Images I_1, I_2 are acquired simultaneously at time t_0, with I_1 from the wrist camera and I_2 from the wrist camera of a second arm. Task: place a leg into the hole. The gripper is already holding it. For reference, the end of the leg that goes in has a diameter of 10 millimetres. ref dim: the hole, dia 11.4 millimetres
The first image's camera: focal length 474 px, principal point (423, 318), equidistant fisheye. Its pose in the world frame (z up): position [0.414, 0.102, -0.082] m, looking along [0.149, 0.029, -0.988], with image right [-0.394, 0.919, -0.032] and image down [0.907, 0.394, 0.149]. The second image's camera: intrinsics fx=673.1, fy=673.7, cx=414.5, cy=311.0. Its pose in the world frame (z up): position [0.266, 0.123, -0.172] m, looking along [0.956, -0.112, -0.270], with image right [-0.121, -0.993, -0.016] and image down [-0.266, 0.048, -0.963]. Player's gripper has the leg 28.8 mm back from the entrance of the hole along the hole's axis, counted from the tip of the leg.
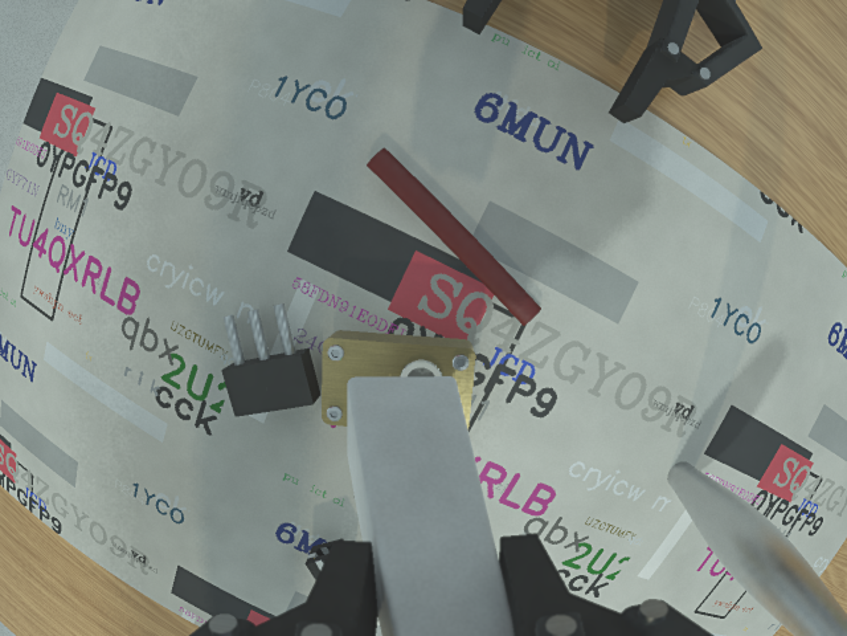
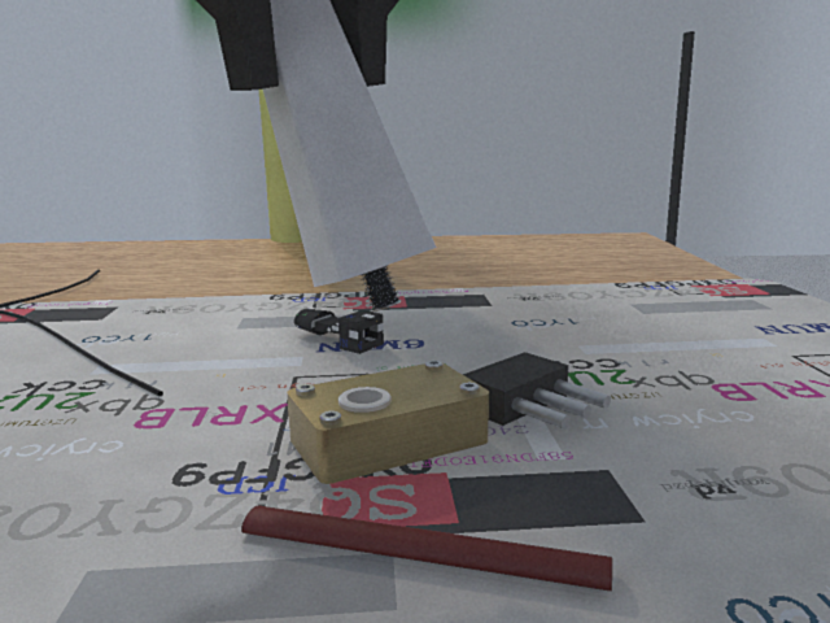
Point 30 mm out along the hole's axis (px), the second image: (361, 304)
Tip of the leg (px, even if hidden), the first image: (395, 398)
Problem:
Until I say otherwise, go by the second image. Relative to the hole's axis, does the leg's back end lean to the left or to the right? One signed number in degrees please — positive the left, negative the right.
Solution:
17
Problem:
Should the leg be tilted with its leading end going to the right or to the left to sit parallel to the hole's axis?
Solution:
Left
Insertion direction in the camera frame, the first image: [0.03, -0.15, 0.99]
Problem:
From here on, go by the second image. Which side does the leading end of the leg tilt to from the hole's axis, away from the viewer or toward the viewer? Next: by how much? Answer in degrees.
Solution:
10° toward
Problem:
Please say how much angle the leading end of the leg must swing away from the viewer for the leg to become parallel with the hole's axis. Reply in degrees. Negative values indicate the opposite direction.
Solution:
10
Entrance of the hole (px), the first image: (421, 382)
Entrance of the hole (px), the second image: (364, 396)
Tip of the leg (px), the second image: (386, 306)
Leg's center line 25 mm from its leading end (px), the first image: (405, 448)
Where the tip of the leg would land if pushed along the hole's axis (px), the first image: (402, 374)
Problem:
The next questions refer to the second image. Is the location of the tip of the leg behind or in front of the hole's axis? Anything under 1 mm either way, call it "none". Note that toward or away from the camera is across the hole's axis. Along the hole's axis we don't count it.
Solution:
none
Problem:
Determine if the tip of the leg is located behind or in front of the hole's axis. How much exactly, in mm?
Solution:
0 mm
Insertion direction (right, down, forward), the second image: [0.02, 0.96, 0.27]
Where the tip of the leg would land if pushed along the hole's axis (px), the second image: (389, 394)
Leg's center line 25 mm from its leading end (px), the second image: (359, 228)
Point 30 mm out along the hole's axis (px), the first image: (417, 408)
